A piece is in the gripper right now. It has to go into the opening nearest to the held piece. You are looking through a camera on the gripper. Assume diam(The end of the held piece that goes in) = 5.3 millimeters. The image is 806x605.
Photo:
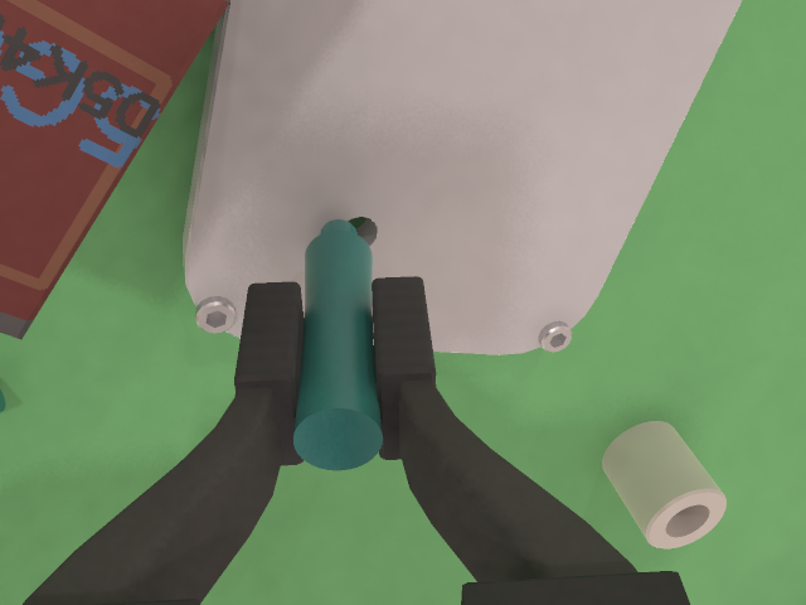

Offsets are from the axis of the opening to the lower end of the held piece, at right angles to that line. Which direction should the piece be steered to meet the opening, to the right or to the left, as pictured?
It should be steered to the right.

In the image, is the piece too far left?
Yes

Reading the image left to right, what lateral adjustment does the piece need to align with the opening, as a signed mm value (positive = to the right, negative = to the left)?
+2.7 mm

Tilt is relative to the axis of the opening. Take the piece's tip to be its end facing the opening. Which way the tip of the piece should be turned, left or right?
It should be turned to the left.

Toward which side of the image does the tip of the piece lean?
Right

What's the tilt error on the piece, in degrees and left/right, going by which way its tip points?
12° right

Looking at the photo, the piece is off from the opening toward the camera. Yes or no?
Yes

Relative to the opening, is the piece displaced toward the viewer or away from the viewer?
Toward the viewer

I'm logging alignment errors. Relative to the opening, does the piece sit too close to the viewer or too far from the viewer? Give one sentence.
It sits too close to the viewer.
